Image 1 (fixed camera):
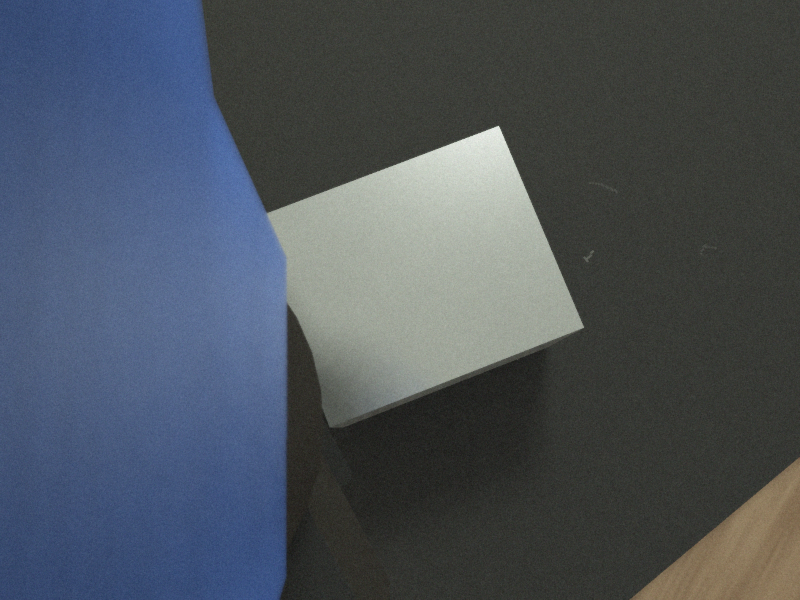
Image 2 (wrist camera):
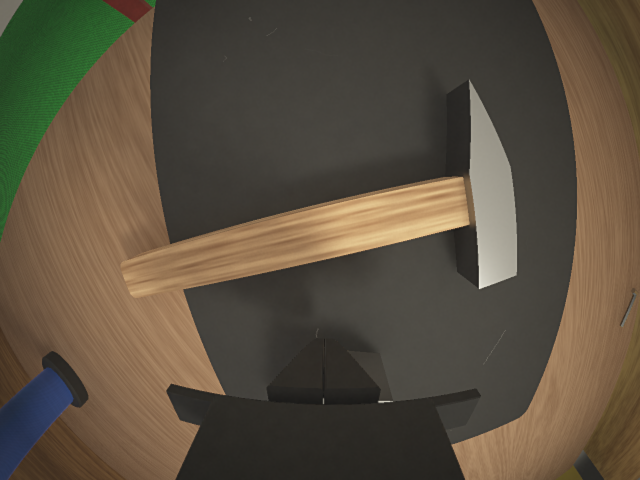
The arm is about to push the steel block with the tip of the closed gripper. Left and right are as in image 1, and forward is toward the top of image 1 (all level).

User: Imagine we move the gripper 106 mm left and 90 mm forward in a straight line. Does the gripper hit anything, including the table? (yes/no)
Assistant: yes
